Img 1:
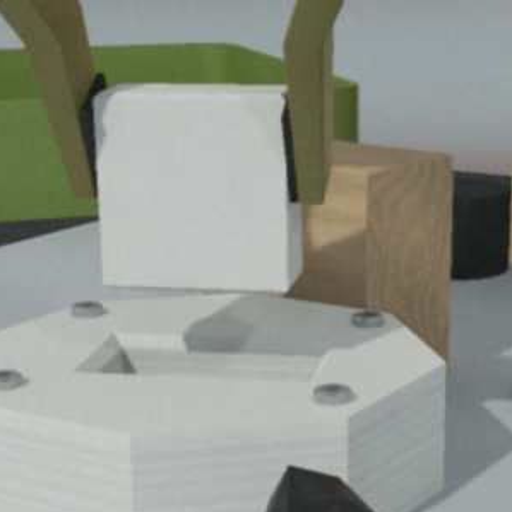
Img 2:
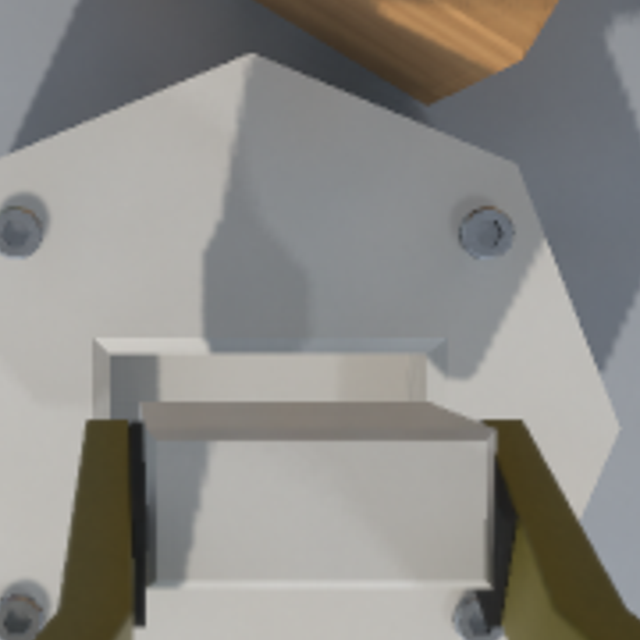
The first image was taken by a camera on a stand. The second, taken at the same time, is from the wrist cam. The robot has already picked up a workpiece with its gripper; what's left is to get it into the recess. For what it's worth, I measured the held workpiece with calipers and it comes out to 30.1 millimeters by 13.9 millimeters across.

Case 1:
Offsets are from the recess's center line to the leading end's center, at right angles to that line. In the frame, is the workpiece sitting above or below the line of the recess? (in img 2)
Below

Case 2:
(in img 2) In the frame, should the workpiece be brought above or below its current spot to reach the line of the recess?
Above
